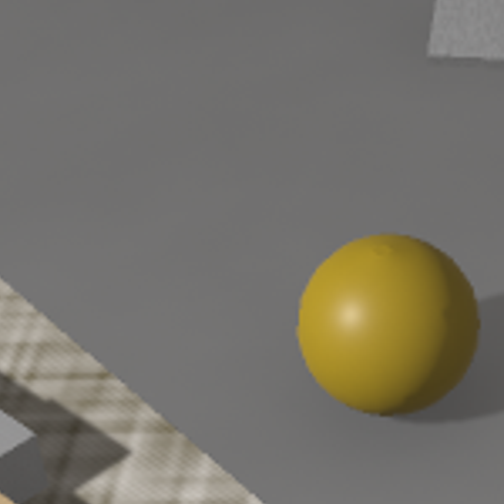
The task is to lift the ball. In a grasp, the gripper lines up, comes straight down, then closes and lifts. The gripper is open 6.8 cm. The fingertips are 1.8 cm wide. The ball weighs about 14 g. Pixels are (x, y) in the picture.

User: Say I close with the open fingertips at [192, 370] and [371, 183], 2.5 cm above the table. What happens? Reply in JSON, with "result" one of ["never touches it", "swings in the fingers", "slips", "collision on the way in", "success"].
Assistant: {"result": "slips"}
